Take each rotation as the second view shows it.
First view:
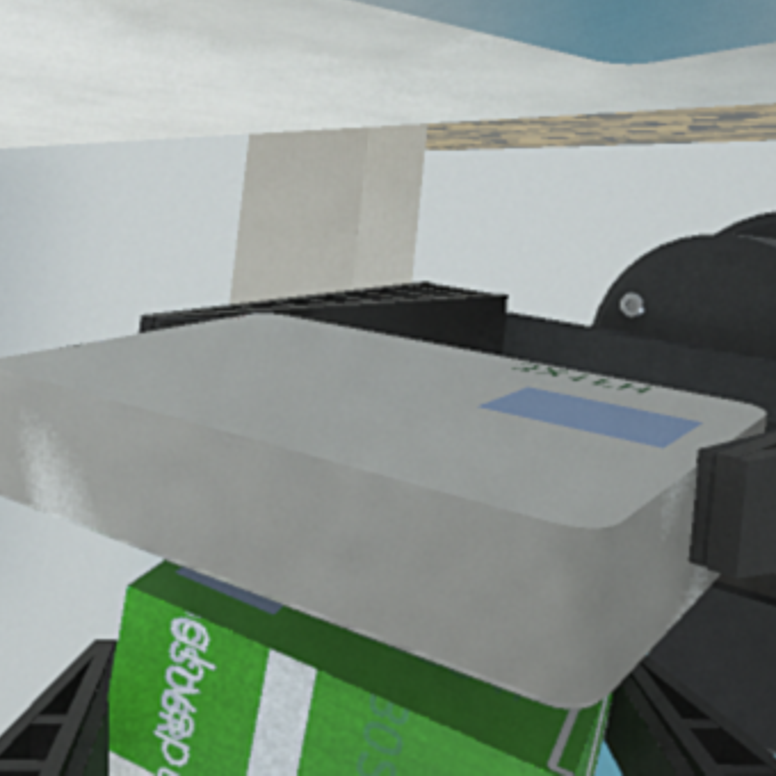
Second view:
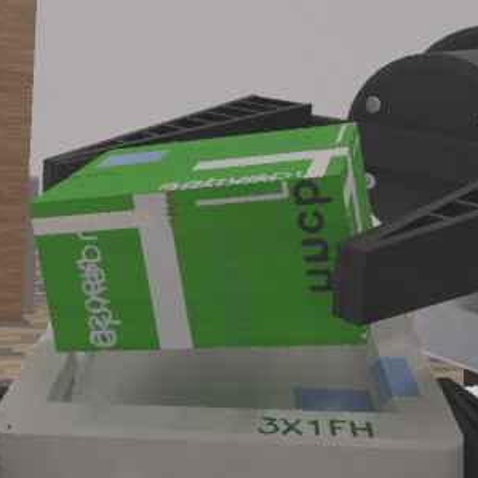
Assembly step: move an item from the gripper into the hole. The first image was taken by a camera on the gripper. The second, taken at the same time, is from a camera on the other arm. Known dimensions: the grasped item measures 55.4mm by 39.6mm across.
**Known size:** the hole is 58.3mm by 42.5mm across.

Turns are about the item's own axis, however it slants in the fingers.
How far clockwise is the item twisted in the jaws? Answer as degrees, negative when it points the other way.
-25
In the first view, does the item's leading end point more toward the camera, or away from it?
Toward
